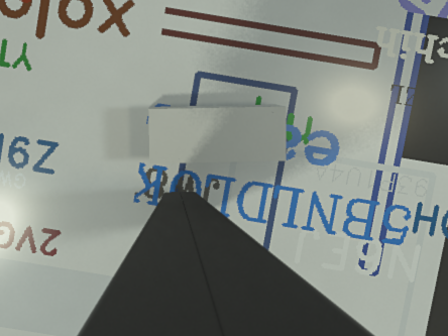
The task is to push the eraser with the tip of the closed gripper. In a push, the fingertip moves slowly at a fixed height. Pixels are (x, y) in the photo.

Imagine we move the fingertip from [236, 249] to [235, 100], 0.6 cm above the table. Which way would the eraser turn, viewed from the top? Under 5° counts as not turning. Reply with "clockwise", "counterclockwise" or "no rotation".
counterclockwise
